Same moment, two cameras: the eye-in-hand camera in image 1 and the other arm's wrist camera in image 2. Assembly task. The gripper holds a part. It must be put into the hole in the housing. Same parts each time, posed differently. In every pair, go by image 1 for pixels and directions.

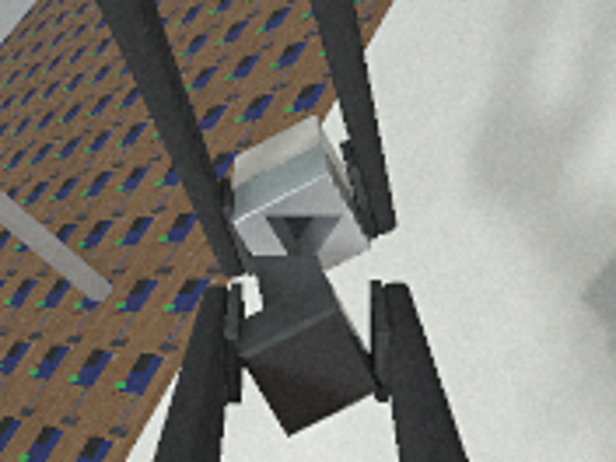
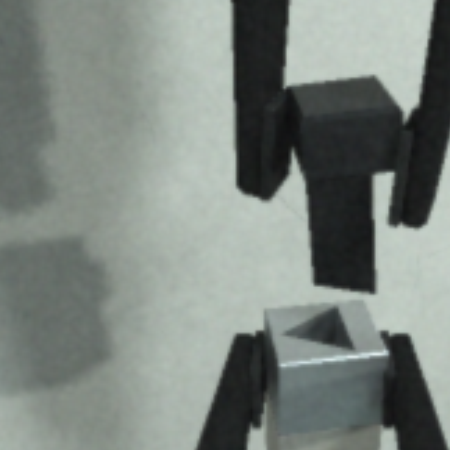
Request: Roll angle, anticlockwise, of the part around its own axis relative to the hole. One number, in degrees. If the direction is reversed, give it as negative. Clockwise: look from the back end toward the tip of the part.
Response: -2
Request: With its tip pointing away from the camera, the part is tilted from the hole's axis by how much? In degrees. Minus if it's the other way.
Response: 2

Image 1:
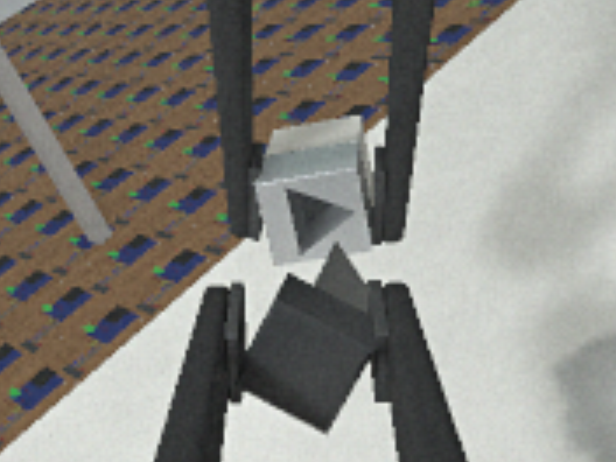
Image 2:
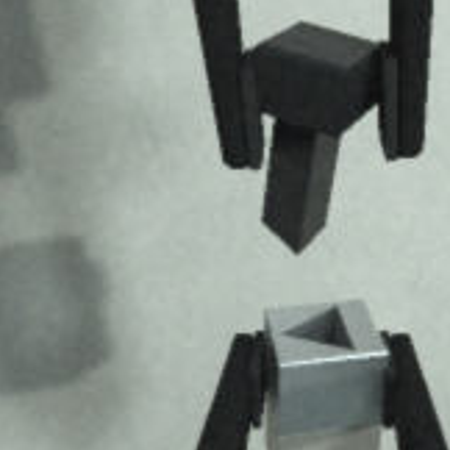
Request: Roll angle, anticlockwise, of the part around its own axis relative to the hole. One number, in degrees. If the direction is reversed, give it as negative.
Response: -36
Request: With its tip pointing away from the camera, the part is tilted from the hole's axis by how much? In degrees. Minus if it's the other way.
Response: 2
